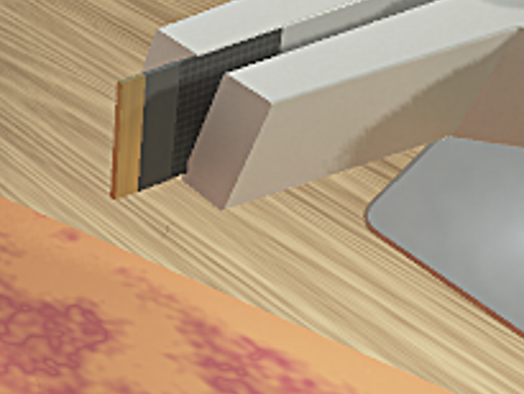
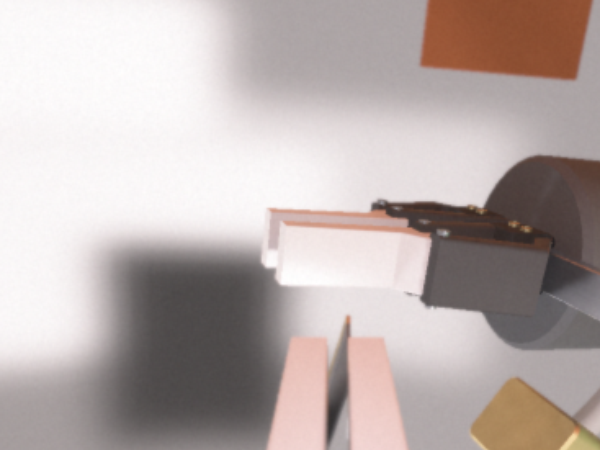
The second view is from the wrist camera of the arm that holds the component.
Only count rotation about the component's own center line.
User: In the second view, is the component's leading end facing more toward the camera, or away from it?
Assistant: away
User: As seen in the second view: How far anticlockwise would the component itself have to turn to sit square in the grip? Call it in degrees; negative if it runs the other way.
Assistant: +15.2
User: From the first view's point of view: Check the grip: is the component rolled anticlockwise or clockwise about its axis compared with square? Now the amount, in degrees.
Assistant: 15.2 degrees anticlockwise
